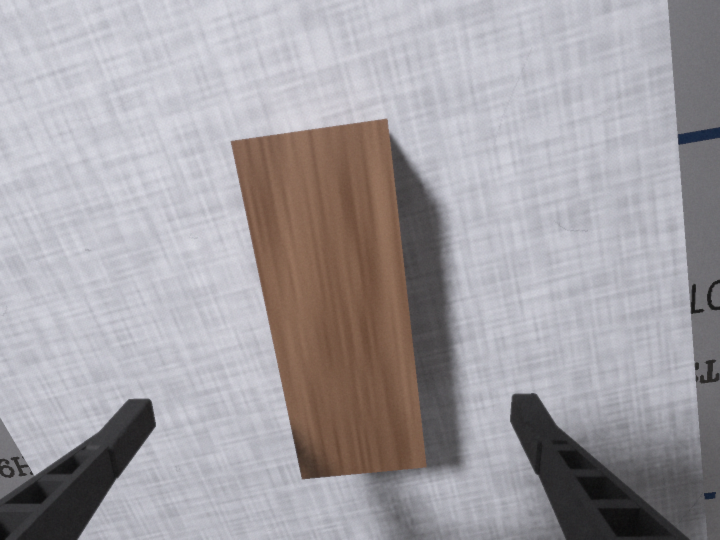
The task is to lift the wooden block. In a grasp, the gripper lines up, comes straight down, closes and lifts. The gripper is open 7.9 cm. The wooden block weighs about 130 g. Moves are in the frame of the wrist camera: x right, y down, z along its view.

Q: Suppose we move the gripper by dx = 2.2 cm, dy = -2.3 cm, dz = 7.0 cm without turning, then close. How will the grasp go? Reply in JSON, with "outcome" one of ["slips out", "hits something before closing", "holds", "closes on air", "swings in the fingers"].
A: {"outcome": "hits something before closing"}

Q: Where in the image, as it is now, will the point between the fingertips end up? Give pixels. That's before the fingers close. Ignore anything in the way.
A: (401, 291)
